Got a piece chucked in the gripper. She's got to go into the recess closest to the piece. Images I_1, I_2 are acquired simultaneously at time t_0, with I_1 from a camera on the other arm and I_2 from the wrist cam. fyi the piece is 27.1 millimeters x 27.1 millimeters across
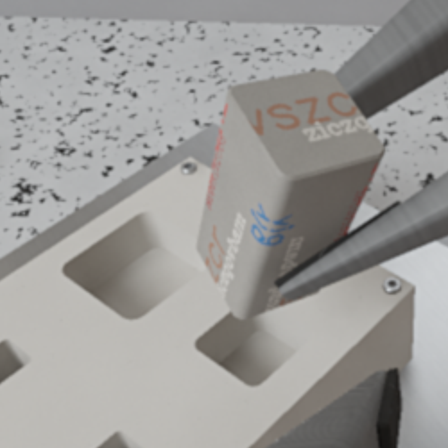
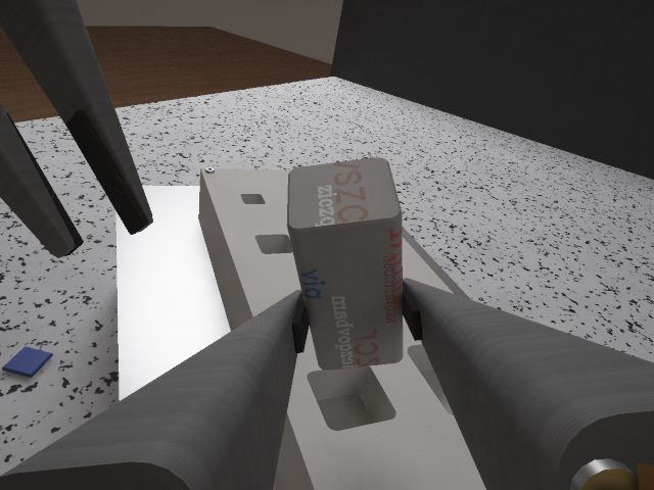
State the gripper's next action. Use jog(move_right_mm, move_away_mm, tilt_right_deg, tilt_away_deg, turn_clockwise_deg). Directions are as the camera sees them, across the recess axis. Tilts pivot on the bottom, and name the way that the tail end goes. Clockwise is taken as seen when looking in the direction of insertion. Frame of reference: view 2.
jog(3.7, 5.4, 13, 16, -18)
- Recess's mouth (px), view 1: x=254, y=338
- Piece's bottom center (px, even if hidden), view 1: x=259, y=267
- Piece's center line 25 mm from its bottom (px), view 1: x=277, y=213
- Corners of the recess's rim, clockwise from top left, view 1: x=189, y=344, x=253, y=291, x=317, y=332, x=254, y=390
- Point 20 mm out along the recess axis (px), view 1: x=244, y=296
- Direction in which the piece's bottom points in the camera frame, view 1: [-0.33, 0.51, 0.79]
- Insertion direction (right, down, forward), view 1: [-0.02, 0.66, 0.75]
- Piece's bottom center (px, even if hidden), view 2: x=357, y=332
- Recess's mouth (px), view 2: x=350, y=394
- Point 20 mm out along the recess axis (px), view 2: x=361, y=356
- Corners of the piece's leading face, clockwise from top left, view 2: x=317, y=307, x=390, y=299, x=402, y=361, x=320, y=370
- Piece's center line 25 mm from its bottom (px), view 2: x=351, y=281
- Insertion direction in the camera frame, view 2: [-0.18, 0.84, 0.51]
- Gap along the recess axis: 34.1 mm
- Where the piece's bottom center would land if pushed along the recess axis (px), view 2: x=338, y=401
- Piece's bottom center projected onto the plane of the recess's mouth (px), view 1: x=273, y=343

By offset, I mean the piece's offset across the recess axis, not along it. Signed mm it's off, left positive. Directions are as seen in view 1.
-5.5 mm

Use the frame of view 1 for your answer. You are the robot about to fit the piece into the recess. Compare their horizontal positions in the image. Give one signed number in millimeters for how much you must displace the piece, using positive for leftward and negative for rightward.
+5.5 mm
